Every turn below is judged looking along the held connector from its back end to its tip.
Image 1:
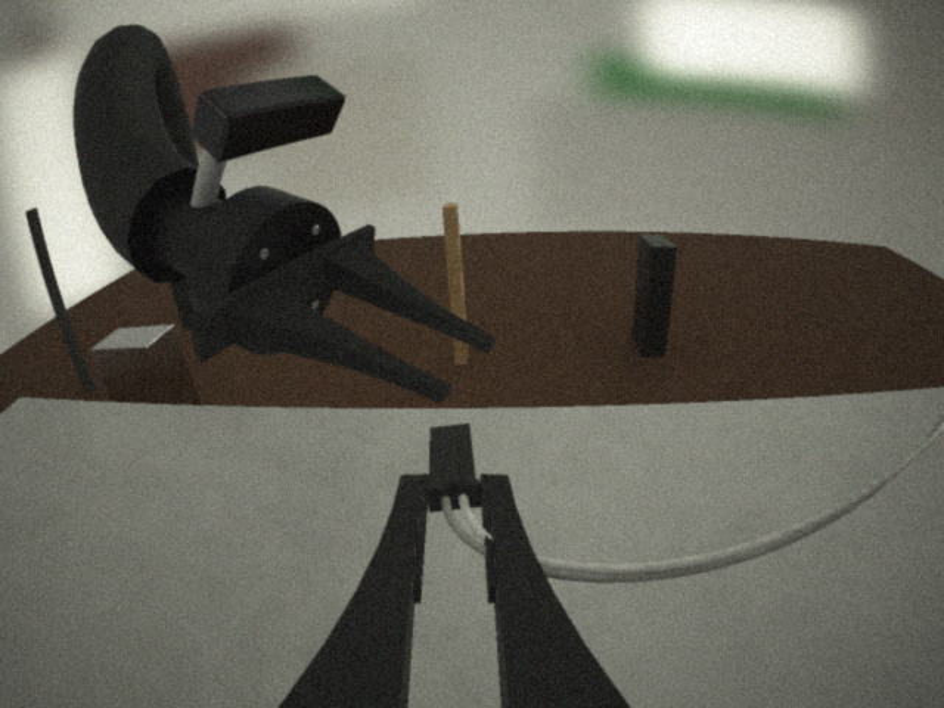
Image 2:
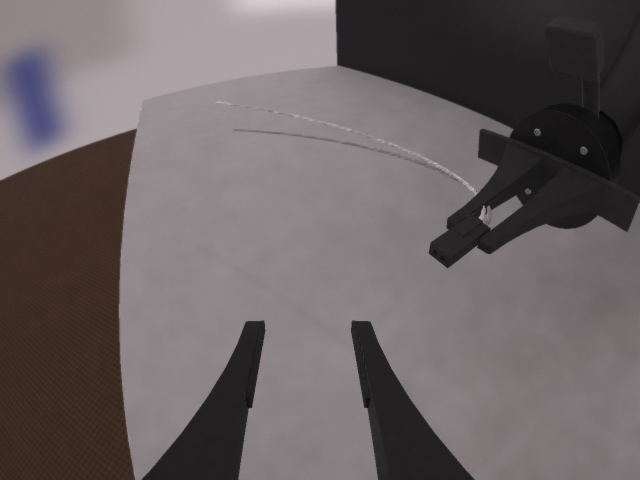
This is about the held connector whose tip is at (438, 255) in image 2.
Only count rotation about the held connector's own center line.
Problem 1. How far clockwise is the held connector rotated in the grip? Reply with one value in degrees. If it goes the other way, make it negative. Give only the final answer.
-6

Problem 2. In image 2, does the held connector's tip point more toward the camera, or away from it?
Toward
